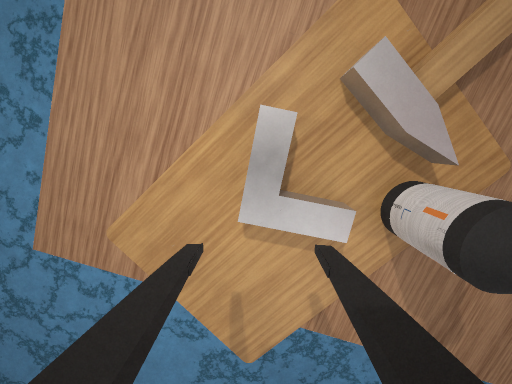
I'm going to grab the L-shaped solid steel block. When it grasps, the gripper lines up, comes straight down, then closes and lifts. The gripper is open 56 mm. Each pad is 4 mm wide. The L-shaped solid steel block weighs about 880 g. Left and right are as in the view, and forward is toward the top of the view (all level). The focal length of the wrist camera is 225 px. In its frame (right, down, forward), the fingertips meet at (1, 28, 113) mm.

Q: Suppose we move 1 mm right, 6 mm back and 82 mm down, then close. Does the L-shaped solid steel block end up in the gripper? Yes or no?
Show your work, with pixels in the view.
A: Open fingertips: (228, 211) and (292, 212)
Their height above the table: 9 mm
Way in: a finger hits the L-shaped solid steel block at (297, 216).
Answer: No

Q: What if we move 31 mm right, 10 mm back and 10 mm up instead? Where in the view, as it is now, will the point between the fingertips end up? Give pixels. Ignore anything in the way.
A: (325, 276)

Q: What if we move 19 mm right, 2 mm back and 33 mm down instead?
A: (288, 228)
